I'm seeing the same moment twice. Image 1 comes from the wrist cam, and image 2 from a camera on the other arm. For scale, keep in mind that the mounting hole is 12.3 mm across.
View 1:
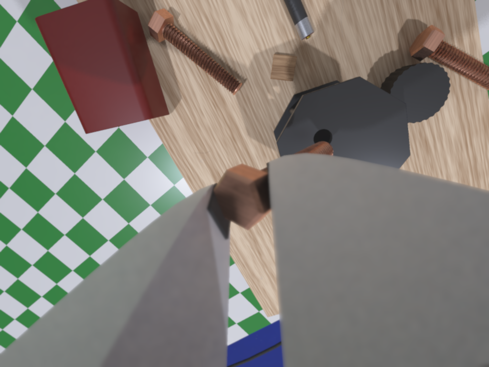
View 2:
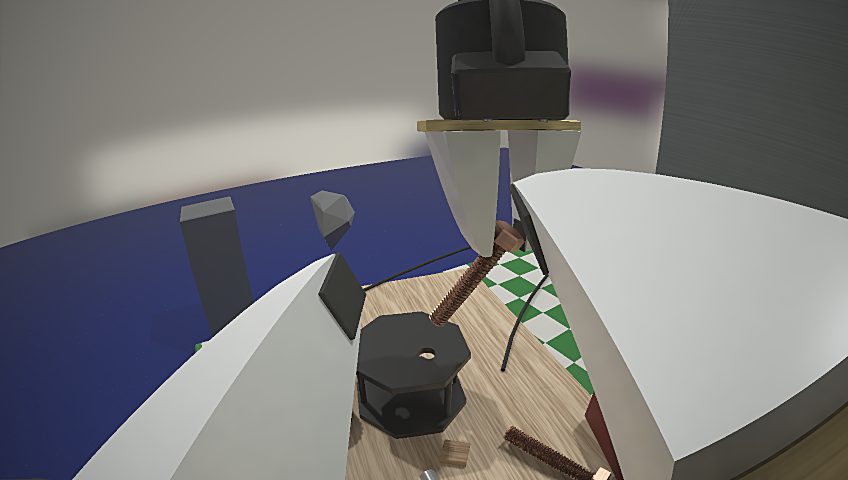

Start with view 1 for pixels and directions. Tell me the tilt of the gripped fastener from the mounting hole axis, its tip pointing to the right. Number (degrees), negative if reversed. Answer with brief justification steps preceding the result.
Tip at (323, 151)
50 mm back along its center line: (278, 176)
If it were straight, that would be at (354, 182)
The difference has a component of 71.0 px to the left
At about 2.6 px/mm, that's 71.0 / 2.6 = 27.3 mm
Its tail end leans asin(27.3 / 50) = 33° that way, so its tip points to the right
=> 33
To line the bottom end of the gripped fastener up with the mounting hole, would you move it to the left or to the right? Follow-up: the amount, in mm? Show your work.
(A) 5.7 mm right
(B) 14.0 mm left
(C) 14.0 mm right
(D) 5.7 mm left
Tip at (323, 151), mounting hole at (322, 138)
Gap along the axis ≈ 26.9 mm
Pushed straight in, it lands at (313, 142)
Its miss has a component of 8.6 px to the left
Scale that way ≈ 1.52 px/mm
Offset = 8.6 / 1.52 = 5.7 mm
=> A
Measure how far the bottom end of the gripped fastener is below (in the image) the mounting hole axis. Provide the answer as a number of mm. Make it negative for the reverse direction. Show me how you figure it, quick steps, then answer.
Tip at (323, 151), mounting hole at (322, 138)
Gap along the axis ≈ 26.9 mm
Pushed straight in, it lands at (313, 142)
Its miss has a component of 3.8 px toward the bottom of the picture
Scale that way ≈ 1.5 px/mm
Offset = 3.8 / 1.5 = 2.5 mm
=> 2.5
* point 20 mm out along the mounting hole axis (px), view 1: (330, 144)
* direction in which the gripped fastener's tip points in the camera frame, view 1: [0.61, -0.32, 0.73]
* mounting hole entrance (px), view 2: (426, 353)
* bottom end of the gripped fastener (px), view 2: (436, 320)
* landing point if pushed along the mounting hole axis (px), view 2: (435, 351)
